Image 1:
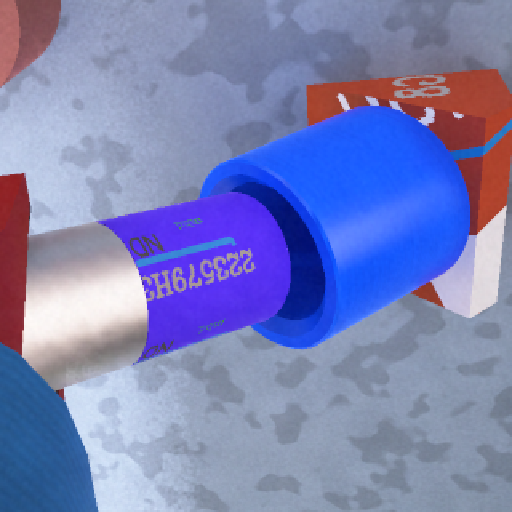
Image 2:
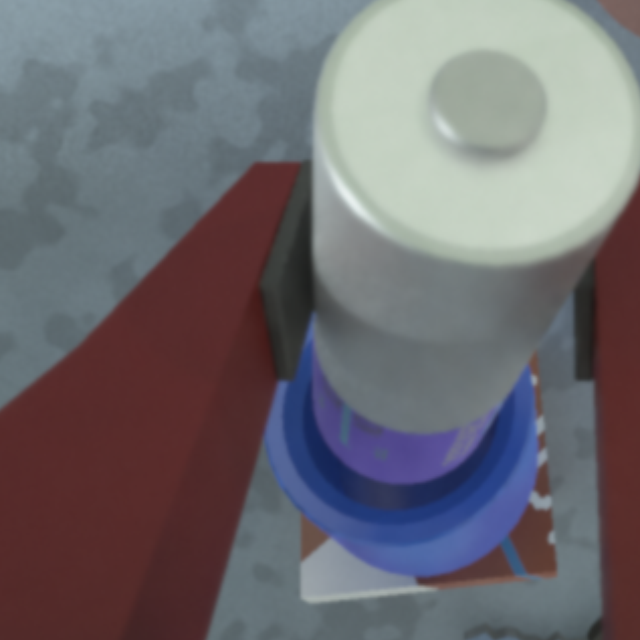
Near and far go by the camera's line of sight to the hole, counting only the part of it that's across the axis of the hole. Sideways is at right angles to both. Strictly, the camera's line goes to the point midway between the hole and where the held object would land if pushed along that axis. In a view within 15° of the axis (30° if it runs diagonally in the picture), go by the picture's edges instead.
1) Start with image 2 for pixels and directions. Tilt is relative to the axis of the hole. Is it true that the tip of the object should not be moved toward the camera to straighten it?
No

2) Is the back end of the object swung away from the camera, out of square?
No

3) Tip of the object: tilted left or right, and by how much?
Left by 10°

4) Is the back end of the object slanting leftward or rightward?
It slants rightward.

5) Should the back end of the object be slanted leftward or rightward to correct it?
It should be slanted leftward.

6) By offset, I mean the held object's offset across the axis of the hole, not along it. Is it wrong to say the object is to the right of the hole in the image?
No
